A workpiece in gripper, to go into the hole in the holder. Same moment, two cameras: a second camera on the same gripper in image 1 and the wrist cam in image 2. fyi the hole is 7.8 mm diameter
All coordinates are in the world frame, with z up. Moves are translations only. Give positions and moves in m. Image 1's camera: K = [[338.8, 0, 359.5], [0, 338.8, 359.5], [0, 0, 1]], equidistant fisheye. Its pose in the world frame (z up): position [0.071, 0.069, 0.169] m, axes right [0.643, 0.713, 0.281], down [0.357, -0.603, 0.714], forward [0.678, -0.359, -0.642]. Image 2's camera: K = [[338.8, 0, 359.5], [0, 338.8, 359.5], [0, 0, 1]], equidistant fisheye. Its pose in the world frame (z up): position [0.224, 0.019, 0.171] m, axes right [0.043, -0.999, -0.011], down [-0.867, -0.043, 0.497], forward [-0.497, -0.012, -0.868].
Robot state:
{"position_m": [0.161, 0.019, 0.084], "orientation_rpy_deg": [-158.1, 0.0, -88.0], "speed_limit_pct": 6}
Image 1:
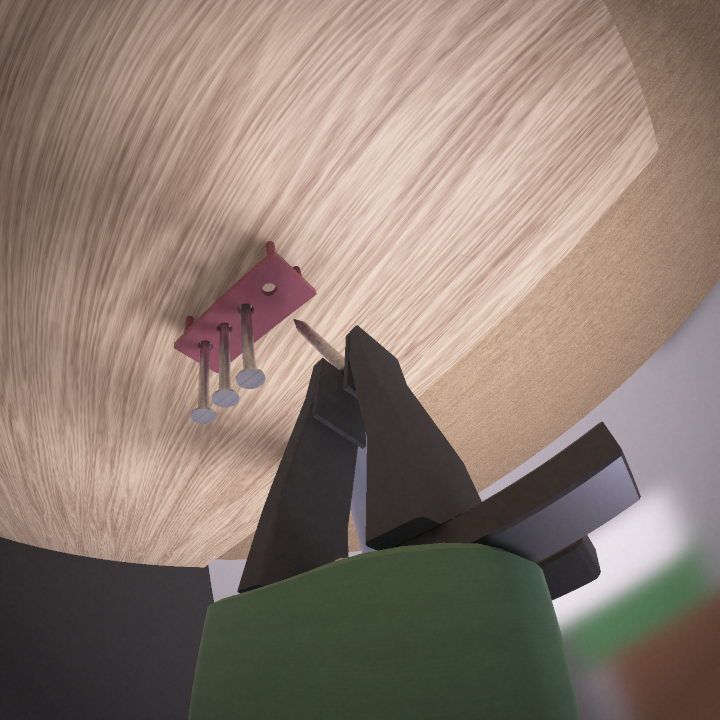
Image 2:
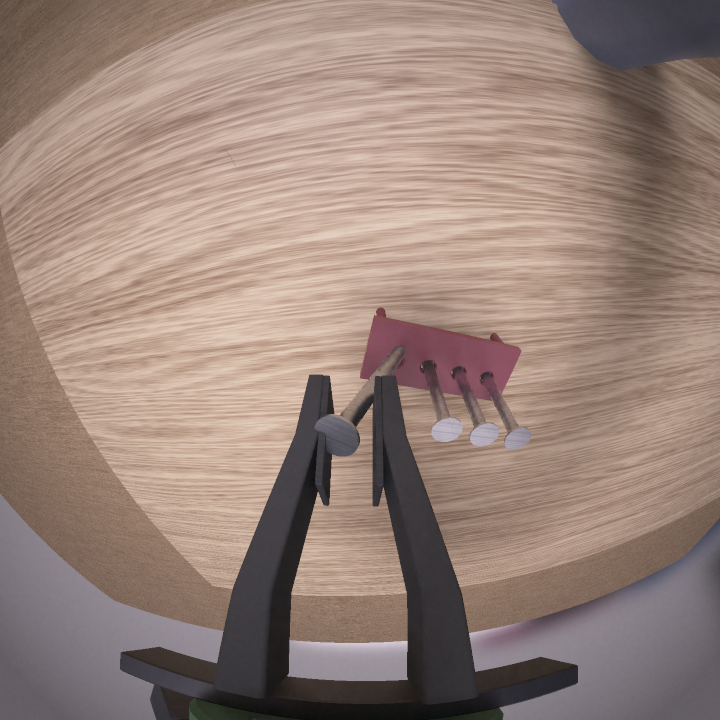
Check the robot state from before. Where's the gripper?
[0.161, 0.019, 0.084]
